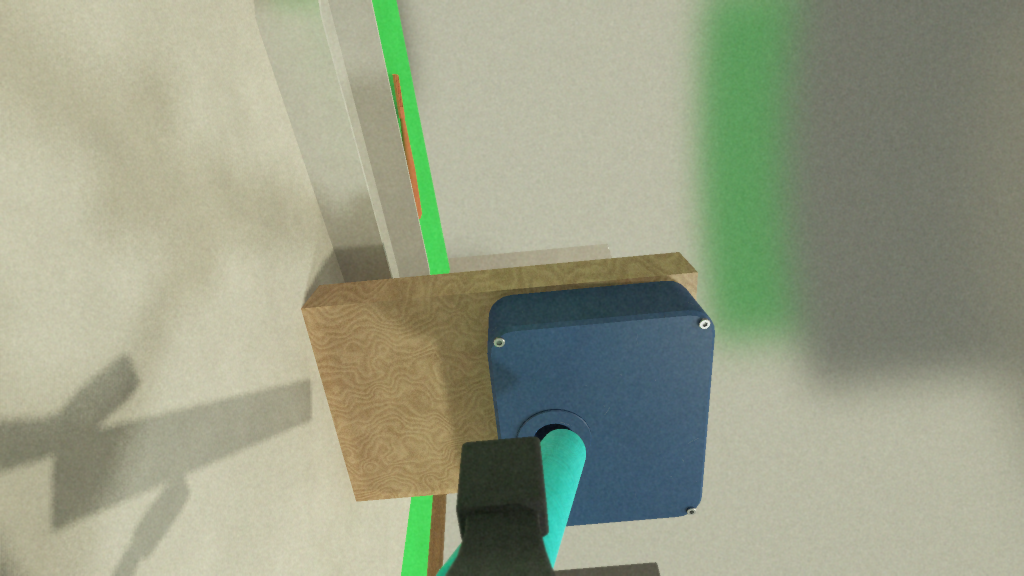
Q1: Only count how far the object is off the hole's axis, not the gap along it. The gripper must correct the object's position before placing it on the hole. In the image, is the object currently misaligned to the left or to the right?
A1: To the right
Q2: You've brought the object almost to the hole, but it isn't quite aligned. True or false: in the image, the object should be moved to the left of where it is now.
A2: True
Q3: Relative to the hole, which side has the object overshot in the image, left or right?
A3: Right
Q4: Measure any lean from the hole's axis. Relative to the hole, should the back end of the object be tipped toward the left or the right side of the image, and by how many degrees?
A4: Toward the right side, 8.4 degrees
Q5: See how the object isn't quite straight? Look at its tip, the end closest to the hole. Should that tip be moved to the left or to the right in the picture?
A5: Left
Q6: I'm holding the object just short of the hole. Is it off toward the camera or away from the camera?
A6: It's off toward the camera.
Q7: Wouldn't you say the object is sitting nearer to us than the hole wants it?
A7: Yes
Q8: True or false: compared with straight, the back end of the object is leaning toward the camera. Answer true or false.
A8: true
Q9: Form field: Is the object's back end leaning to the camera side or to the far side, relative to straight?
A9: The back end leans 31.4° to the camera side.
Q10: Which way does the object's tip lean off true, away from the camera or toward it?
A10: Away
